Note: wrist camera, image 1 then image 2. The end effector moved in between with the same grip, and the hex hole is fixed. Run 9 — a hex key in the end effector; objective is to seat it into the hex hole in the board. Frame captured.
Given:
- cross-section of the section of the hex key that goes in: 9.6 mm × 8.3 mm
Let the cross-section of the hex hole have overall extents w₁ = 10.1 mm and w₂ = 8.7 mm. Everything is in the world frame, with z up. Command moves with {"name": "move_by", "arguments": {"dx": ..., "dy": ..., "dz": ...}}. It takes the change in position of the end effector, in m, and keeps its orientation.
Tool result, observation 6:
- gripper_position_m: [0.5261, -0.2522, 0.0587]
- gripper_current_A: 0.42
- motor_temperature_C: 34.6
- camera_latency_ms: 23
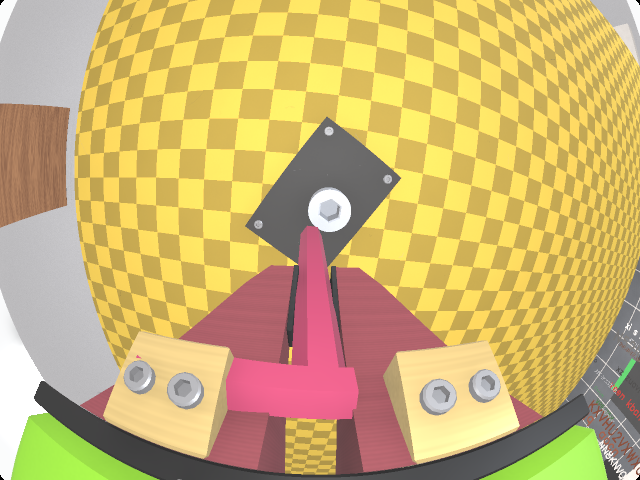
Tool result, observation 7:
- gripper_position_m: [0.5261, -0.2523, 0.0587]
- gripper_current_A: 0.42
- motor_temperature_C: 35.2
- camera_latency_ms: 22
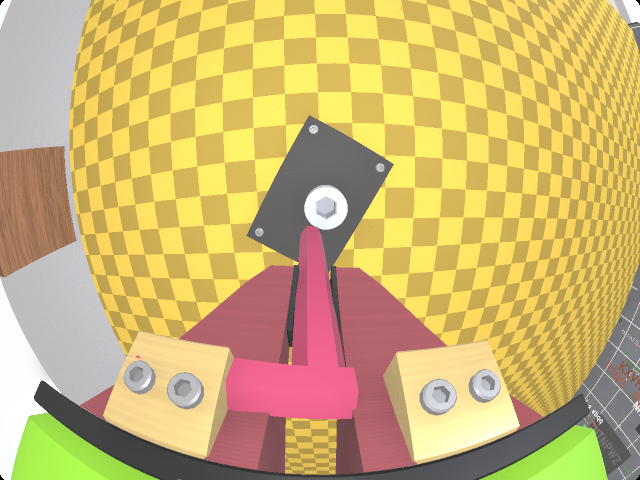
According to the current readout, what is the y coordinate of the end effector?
-0.2523
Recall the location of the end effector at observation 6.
[0.5261, -0.2522, 0.0587]
